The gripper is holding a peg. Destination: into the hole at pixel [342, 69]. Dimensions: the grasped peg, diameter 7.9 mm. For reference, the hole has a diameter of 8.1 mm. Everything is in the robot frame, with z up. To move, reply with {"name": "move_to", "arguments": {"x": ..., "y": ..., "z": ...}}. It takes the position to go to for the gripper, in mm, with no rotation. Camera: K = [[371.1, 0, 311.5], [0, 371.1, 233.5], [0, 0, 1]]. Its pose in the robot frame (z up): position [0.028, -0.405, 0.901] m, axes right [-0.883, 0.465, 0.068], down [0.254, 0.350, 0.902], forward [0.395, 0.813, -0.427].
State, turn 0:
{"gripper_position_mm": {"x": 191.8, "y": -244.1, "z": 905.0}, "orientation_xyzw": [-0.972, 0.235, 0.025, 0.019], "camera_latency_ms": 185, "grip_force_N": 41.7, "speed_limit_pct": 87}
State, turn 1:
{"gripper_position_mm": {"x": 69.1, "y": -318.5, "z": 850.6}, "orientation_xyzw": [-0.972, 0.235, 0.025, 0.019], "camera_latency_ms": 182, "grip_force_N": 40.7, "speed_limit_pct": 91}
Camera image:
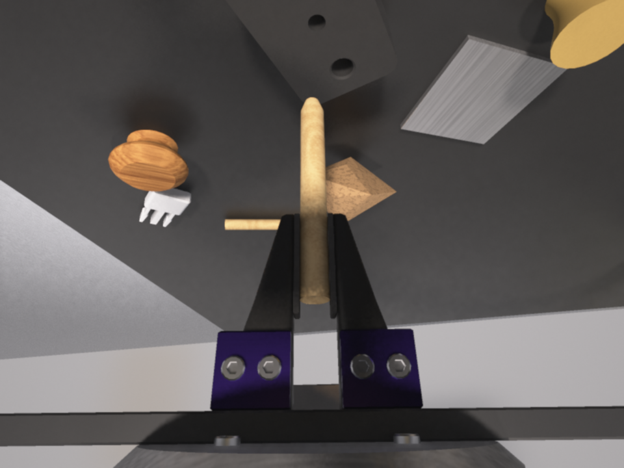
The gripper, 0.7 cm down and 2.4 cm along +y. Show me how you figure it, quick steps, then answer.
Now at {"x": 69.1, "y": -318.5, "z": 850.6}
Move by {"x": 0.0, "y": 24.0, "z": -7.0}
x: 69.1 + 0.0 = 69.1
y: -318.5 + 24.0 = -294.5
z: 850.6 - 7.0 = 843.6
Final answer: {"name": "move_to", "arguments": {"x": 69.1, "y": -294.5, "z": 843.6}}

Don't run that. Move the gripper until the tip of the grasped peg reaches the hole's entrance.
{"name": "move_to", "arguments": {"x": 57.9, "y": -313.7, "z": 836.1}}
